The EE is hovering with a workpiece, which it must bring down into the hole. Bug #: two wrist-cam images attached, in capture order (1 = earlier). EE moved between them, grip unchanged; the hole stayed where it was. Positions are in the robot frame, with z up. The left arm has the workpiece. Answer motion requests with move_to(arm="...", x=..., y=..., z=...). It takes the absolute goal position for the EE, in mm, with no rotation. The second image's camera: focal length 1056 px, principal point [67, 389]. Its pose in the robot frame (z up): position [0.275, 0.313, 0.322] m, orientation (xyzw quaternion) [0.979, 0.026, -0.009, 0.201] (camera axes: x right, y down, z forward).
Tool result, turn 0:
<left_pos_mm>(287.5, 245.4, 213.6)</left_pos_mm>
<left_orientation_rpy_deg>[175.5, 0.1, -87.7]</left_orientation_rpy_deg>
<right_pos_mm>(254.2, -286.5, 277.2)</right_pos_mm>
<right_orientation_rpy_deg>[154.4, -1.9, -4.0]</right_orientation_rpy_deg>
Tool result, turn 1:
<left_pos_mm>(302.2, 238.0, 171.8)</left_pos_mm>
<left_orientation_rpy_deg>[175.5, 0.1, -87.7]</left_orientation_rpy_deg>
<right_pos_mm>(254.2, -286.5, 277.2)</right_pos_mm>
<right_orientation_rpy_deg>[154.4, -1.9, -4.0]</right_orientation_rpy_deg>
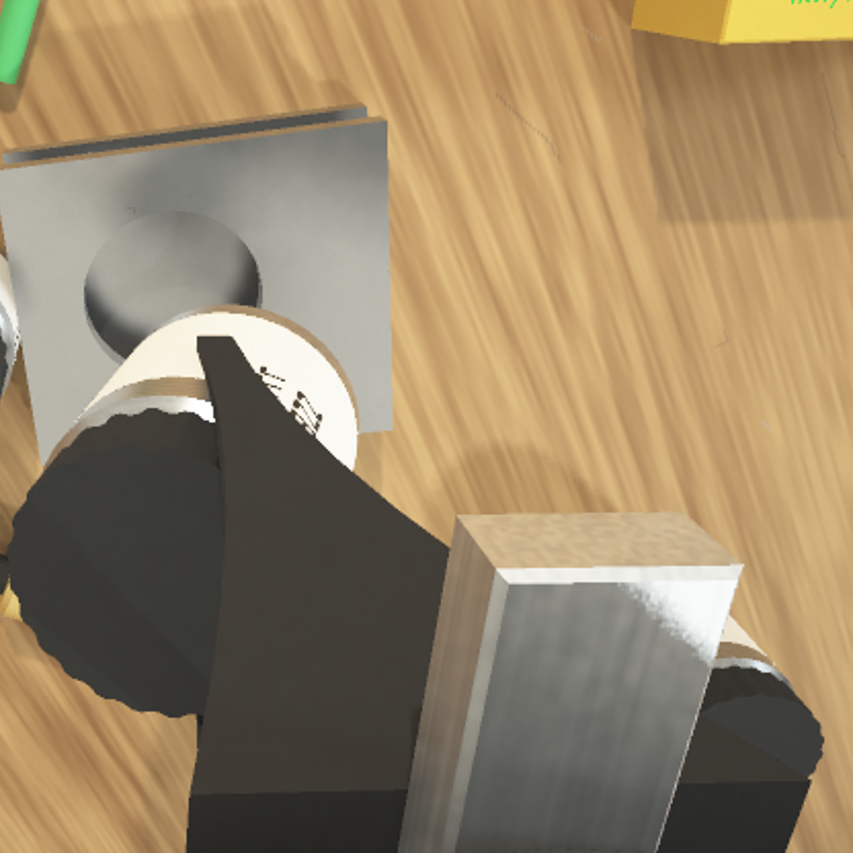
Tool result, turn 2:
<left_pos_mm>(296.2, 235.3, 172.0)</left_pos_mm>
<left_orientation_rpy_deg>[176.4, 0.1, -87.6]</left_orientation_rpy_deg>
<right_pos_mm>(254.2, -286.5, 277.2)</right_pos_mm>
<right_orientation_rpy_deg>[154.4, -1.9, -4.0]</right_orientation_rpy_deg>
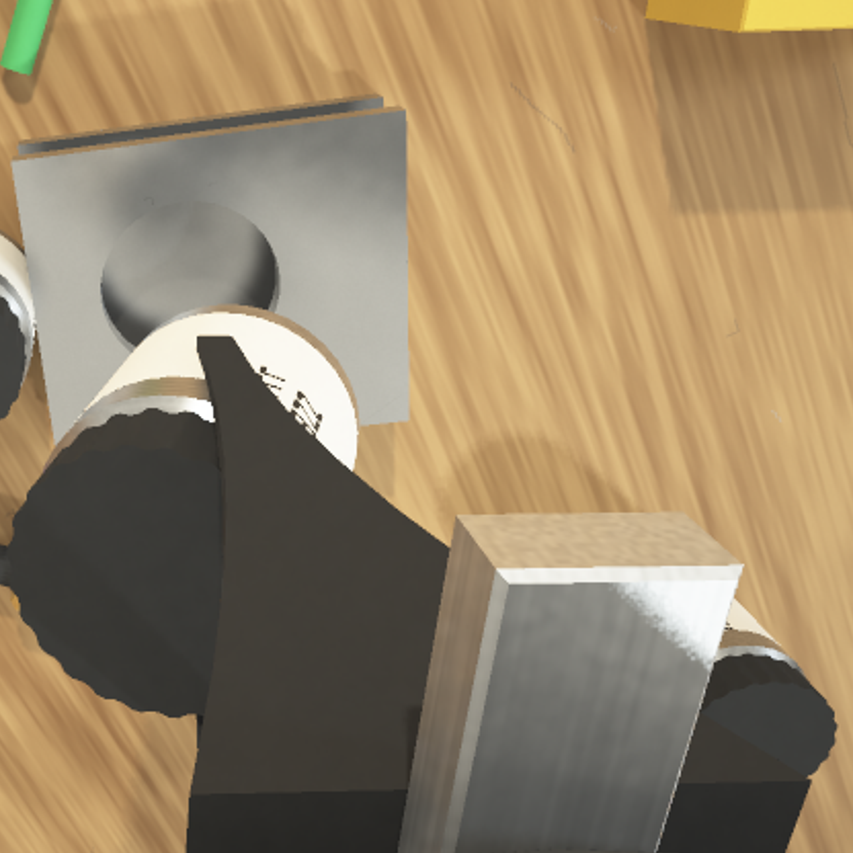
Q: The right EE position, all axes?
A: (254.2, -286.5, 277.2)
